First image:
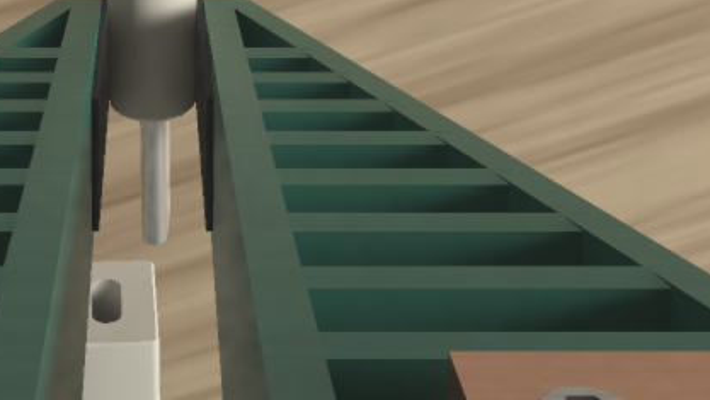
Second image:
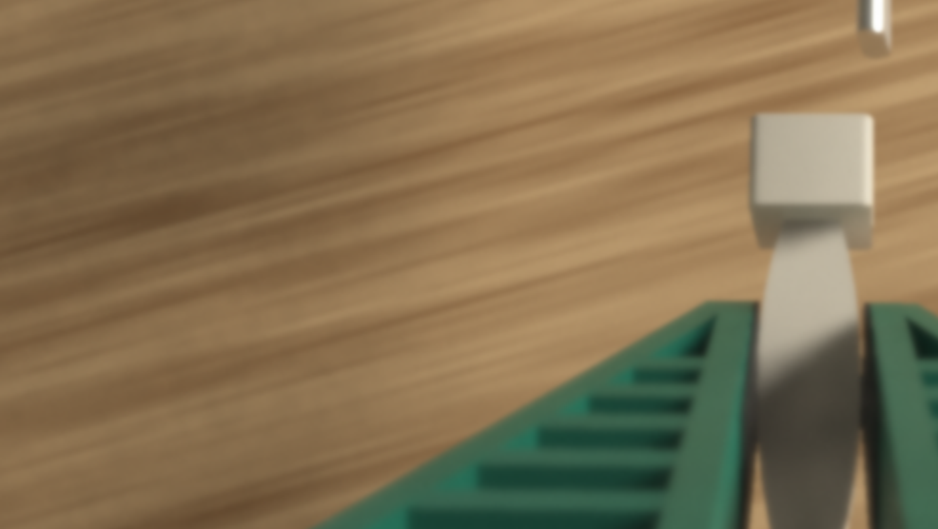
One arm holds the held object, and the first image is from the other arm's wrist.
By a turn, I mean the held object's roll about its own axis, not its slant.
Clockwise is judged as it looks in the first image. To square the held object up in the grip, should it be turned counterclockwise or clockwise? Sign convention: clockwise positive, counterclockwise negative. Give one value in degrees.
-2
